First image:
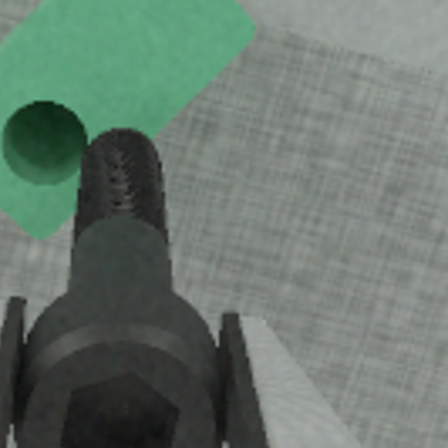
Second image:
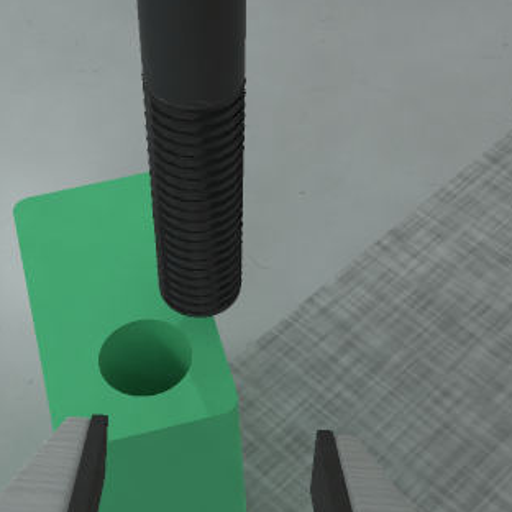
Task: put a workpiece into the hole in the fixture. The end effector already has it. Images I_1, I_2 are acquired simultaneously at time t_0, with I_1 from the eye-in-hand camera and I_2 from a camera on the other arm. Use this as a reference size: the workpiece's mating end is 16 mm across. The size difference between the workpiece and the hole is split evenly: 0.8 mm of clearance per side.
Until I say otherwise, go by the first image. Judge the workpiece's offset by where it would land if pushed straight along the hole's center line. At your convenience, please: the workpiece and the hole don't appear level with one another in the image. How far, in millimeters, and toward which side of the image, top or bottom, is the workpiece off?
Toward the bottom, 2.9 mm

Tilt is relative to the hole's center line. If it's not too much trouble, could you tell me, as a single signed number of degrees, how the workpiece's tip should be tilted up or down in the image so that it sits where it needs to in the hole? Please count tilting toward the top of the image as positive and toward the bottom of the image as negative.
-3°

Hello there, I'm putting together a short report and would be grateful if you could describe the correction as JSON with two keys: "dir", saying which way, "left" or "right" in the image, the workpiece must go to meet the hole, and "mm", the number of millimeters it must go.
{"dir": "left", "mm": 15.5}
